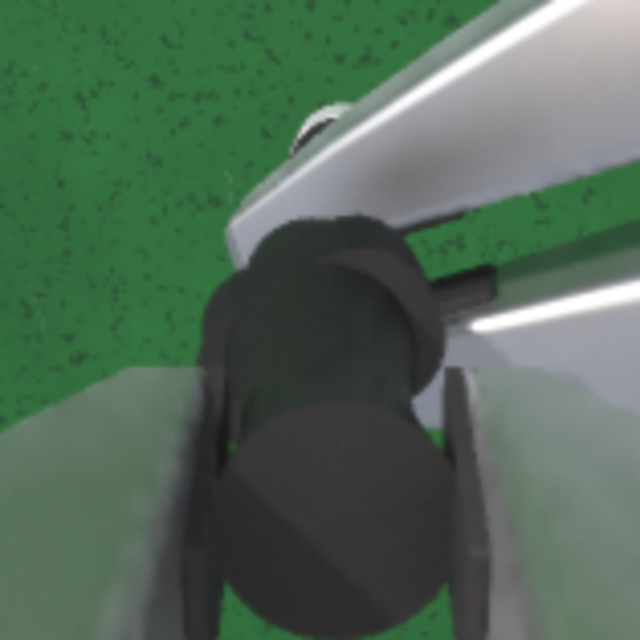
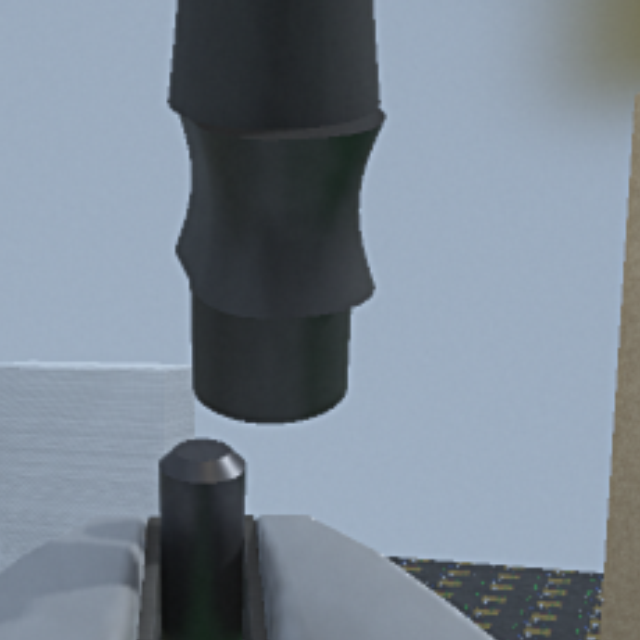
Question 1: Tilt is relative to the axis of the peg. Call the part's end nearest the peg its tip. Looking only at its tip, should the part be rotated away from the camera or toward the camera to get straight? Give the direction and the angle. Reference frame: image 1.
Toward the camera, 2°
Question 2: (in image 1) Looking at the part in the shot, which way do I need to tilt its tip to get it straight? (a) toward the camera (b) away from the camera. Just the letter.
a
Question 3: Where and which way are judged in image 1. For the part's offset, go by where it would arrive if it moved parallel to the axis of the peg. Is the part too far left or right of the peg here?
right
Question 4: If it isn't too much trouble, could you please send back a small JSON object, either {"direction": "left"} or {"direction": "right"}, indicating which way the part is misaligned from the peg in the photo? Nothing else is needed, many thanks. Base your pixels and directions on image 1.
{"direction": "right"}
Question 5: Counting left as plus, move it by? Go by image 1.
0.9 mm
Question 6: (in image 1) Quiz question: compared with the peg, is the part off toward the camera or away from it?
Toward it
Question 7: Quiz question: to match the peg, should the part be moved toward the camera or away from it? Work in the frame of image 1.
Away from it
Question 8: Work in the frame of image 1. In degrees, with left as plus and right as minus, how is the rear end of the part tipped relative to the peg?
-5°
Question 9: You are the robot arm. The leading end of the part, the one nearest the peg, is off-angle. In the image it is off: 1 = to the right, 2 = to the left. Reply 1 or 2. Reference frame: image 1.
2
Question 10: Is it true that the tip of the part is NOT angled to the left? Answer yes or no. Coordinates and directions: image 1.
no
